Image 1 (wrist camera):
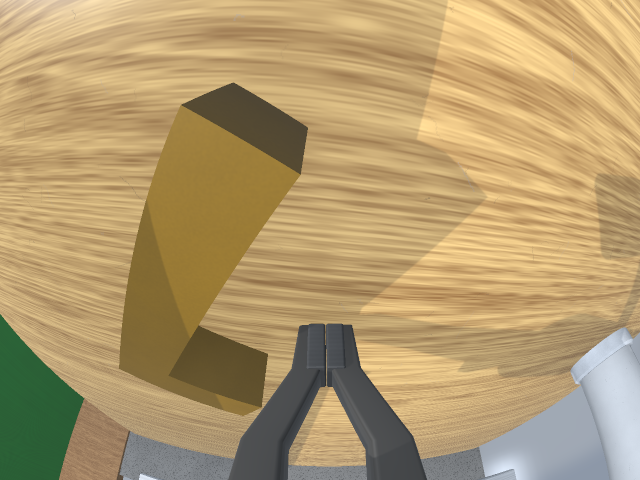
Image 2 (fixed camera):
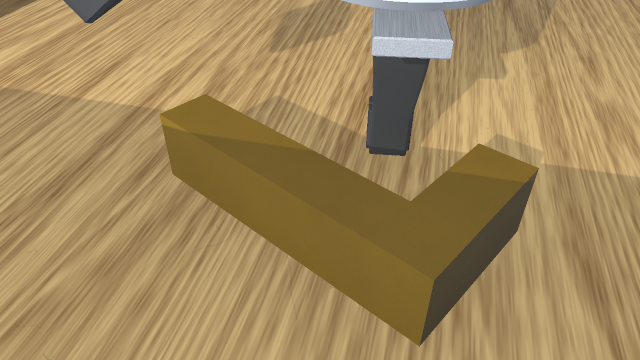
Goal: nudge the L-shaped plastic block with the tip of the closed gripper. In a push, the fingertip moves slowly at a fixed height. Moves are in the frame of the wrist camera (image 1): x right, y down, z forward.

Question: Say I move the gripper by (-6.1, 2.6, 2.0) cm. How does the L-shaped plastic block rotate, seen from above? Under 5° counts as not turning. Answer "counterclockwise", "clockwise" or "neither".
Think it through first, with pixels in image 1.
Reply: The push goes from (325, 336) to (212, 363).
In image 1, it goes mostly left.
The center of mass is at (186, 317). Projected to the push's height, it's at (191, 304).
The push's line passes below the center of mass.
Pushing left, below the center of mass, turns it clockwise.
Answer: clockwise

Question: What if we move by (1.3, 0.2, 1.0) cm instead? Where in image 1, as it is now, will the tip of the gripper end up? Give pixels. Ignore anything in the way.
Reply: (352, 333)

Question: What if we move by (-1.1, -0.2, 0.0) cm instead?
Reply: (300, 332)

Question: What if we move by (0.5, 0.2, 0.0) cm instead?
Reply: (337, 340)
